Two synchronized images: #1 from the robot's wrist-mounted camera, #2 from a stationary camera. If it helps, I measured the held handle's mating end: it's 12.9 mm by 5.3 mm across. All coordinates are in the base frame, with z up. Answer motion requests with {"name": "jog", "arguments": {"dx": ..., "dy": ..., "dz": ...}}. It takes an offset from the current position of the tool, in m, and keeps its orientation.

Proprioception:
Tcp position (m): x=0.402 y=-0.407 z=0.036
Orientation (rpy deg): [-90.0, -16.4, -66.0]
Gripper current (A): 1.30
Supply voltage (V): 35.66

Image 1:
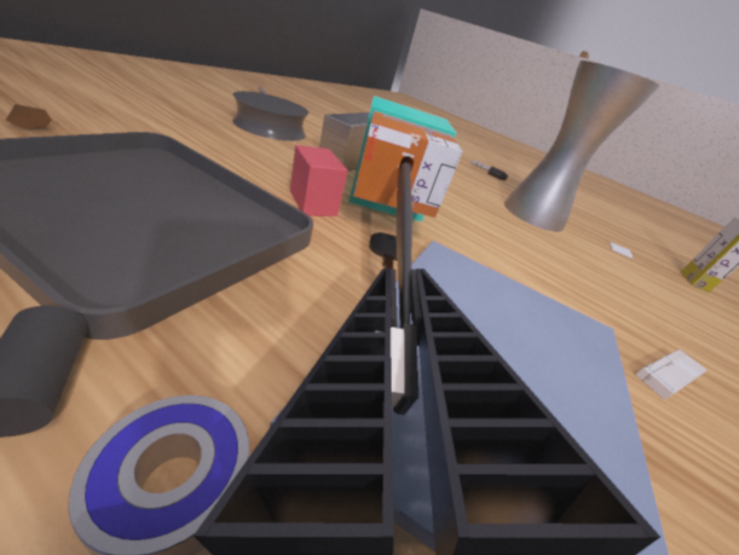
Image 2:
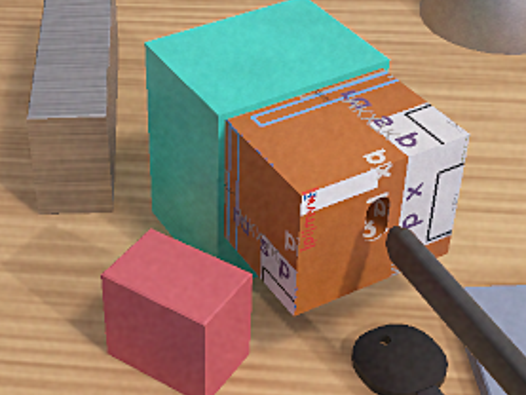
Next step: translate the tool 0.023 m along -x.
{"name": "jog", "arguments": {"dx": -0.023, "dy": 0.000, "dz": 0.000}}
